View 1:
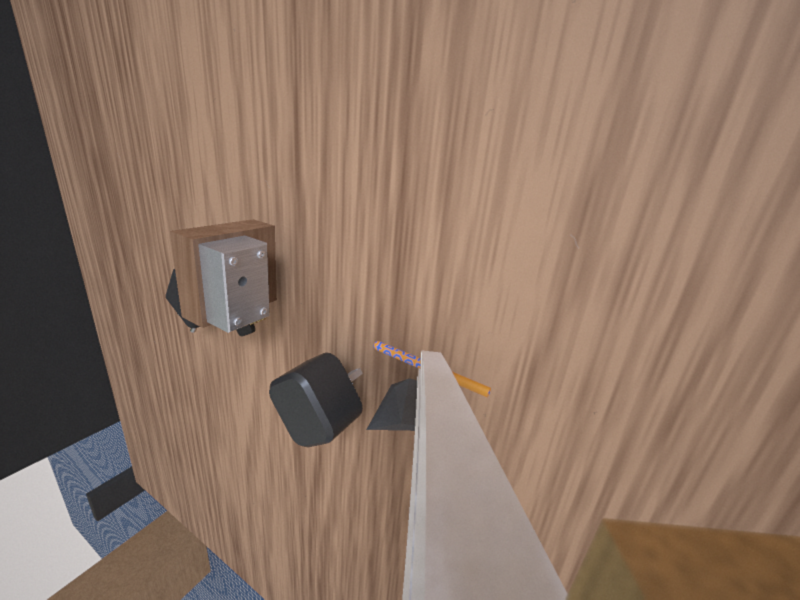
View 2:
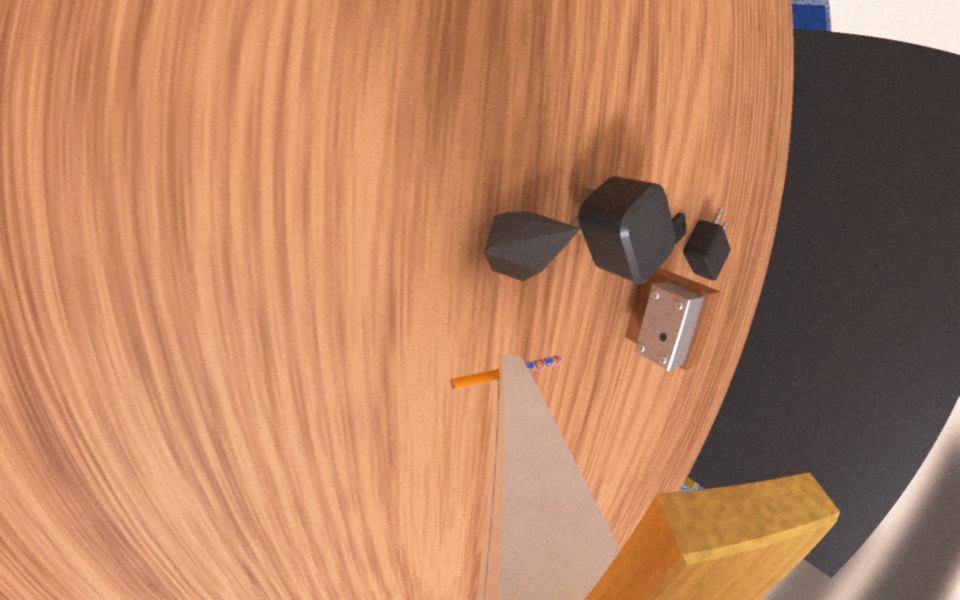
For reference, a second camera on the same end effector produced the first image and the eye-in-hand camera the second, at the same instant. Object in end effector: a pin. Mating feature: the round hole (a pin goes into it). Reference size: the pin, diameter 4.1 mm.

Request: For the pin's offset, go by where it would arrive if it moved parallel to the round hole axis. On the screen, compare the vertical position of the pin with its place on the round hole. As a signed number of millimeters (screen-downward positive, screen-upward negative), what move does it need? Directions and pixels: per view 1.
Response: -3.4 mm

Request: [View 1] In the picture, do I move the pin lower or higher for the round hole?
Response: Move it higher in the picture.

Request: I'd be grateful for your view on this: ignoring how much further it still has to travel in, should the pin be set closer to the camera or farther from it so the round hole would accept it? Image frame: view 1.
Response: closer
